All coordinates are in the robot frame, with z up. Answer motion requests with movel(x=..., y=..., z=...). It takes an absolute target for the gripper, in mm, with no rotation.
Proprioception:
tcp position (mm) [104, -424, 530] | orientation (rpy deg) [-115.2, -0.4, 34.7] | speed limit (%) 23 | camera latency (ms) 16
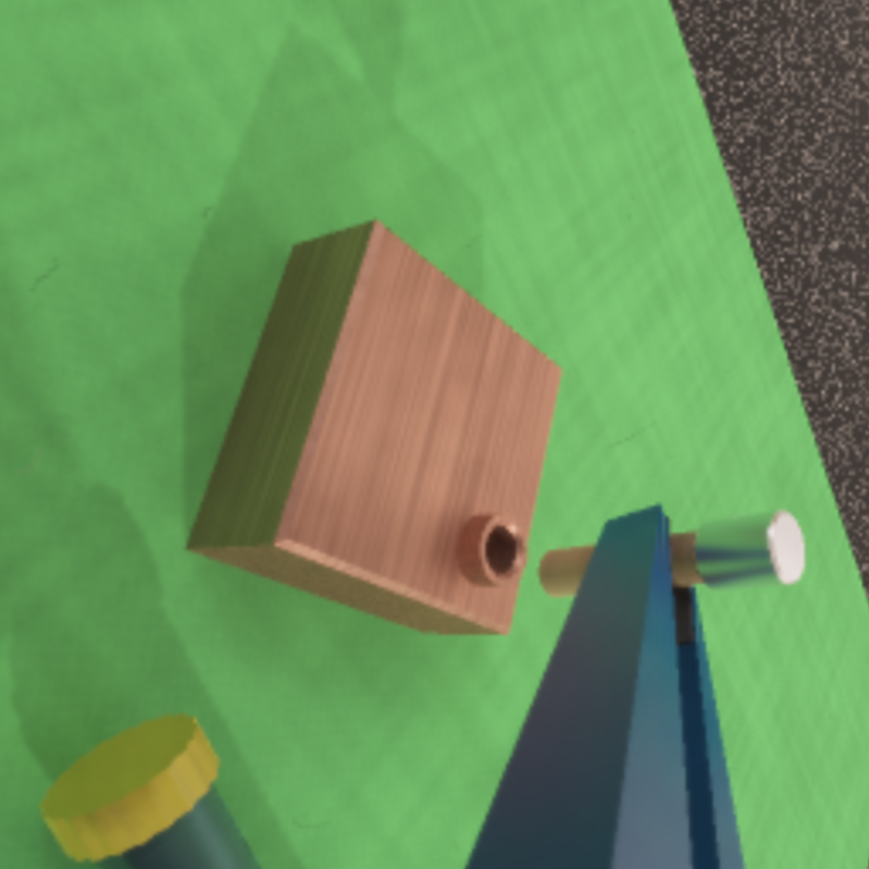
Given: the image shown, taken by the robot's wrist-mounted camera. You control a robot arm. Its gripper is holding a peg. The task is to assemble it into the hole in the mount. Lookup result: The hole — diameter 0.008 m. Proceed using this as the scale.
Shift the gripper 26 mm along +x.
movel(x=130, y=-424, z=530)
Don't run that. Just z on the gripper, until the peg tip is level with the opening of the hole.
movel(x=104, y=-424, z=519)
